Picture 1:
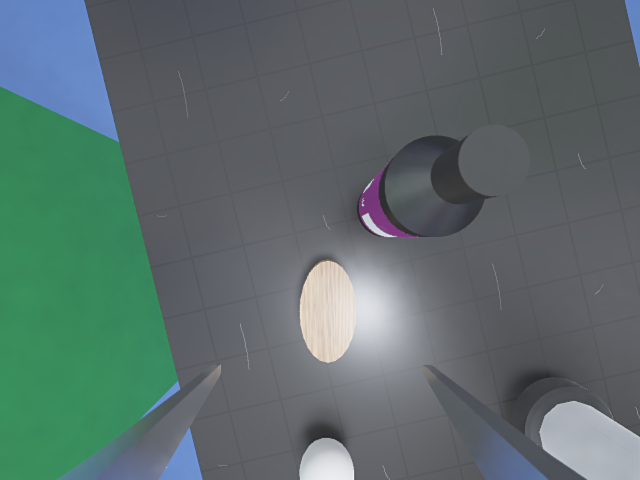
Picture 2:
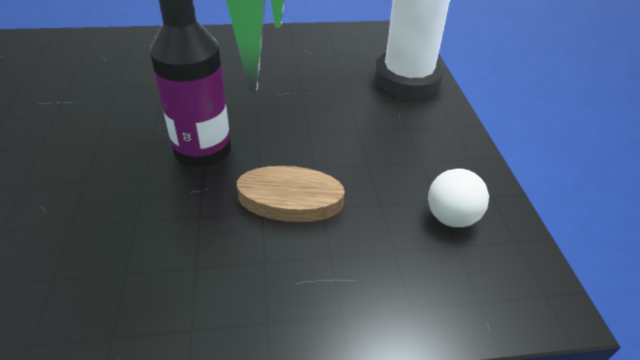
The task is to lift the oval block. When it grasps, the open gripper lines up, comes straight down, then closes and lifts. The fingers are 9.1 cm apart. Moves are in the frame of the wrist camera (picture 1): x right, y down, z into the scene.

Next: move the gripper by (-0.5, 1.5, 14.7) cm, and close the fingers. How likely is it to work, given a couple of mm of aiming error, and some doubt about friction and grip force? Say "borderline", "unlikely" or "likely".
likely
